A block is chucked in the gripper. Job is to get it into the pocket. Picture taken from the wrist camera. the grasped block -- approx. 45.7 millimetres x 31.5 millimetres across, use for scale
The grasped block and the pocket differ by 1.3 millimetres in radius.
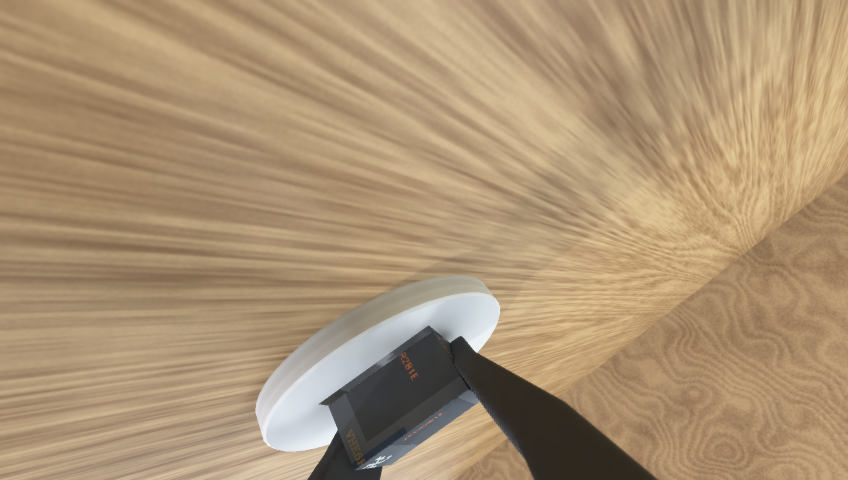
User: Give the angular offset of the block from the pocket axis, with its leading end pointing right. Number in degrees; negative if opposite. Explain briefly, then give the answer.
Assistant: Leading end at (396, 374)
20 mm back along its center line: (421, 422)
If it were straight, that would be at (421, 422)
The difference has a component of 0.0 px left
At about 2.83 px/mm, that's 0.0 / 2.83 = 0.0 mm
Its tail end leans asin(0.0 / 20) = 0° that way
=> 0
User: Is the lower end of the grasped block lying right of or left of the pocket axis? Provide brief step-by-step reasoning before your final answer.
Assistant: Leading end at (396, 374), pocket at (391, 371)
Gap along the axis ≈ 2.0 mm
Pushed straight in, it lands at (394, 369)
Its miss has a component of 3.2 px right
Scale that way ≈ 2.62 px/mm
Offset = 3.2 / 2.62 = 1.2 mm
=> right
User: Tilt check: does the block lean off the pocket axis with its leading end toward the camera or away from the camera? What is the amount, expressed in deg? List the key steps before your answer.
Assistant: Leading end at (396, 374)
20 mm back along its center line: (421, 422)
If it were straight, that would be at (421, 422)
The difference has a component of 0.0 px away from the camera
At about 0.57 px/mm, that's 0.0 / 0.57 = 0.0 mm
Its tail end leans asin(0.0 / 20) = 0° that way
=> 0°
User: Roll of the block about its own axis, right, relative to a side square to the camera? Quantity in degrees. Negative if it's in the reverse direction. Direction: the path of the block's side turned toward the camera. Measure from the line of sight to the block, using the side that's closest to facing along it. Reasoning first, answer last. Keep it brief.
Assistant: Across its leading end, its midline runs from (348, 408) to (444, 340)
Square to the camera, that would run from (343, 406) to (446, 344)
So it's rolled about 15° left
=> -15
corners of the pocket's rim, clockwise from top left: (318, 404), (428, 325), (452, 344), (360, 410)
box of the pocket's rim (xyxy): [318, 325, 452, 410]
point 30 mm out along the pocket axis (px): (429, 445)
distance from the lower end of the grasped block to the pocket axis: 1.3 mm
